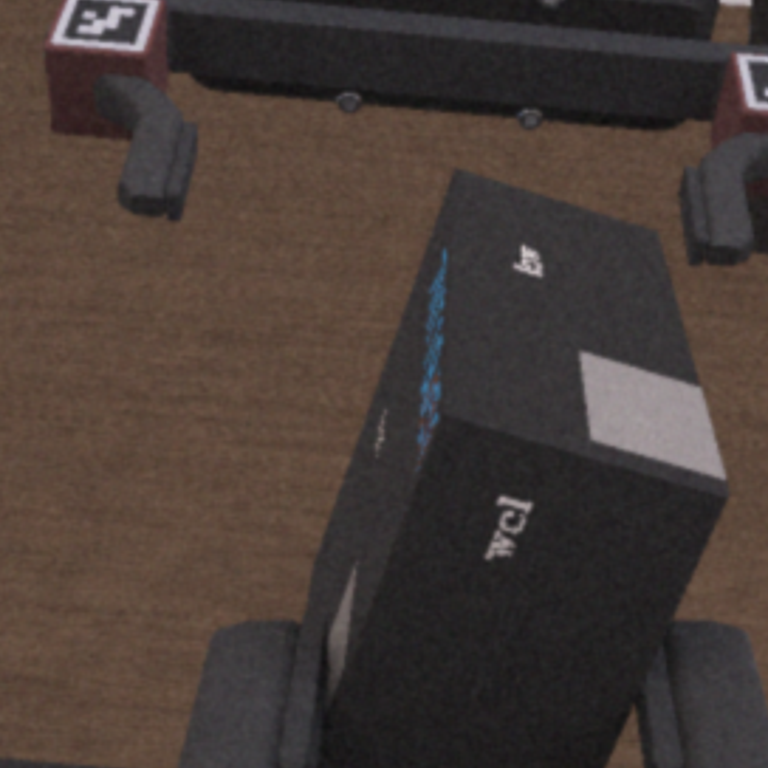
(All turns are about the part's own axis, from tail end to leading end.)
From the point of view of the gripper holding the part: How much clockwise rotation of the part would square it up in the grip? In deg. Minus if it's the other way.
-19
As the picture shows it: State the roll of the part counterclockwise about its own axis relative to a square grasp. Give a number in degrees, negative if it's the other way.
-19
